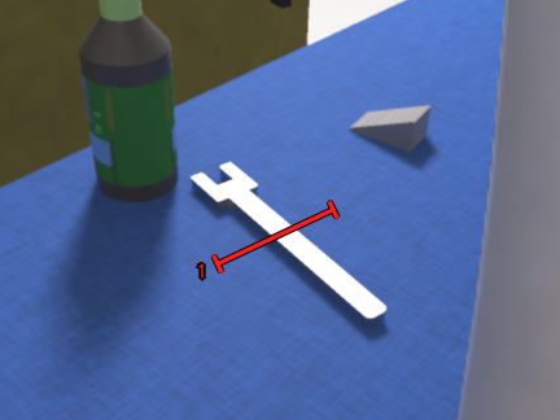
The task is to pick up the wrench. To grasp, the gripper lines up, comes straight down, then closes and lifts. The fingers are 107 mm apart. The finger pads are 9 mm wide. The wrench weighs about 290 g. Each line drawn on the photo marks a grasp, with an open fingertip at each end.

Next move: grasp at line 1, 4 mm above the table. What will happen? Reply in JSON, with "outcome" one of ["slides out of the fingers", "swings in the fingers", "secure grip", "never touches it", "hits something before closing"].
{"outcome": "secure grip"}
